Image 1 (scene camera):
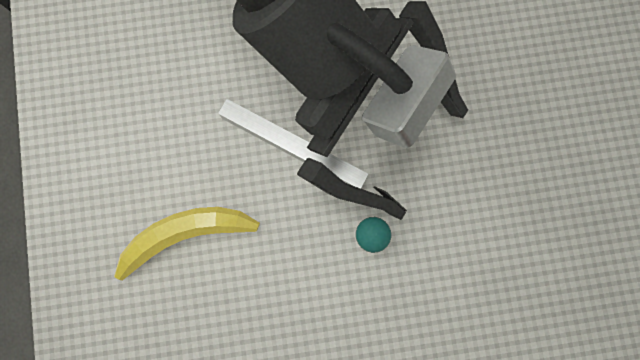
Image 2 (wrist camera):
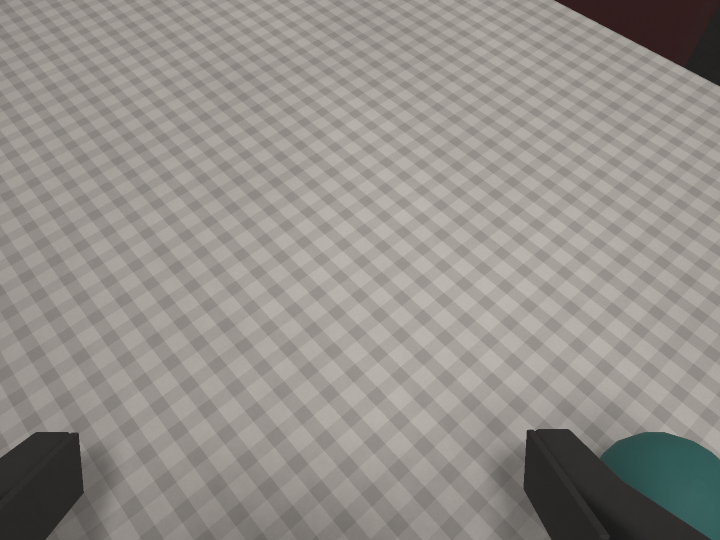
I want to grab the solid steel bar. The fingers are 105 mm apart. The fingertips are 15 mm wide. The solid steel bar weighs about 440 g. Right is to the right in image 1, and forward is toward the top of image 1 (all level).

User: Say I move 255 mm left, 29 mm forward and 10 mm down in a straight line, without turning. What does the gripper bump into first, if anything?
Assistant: Nothing
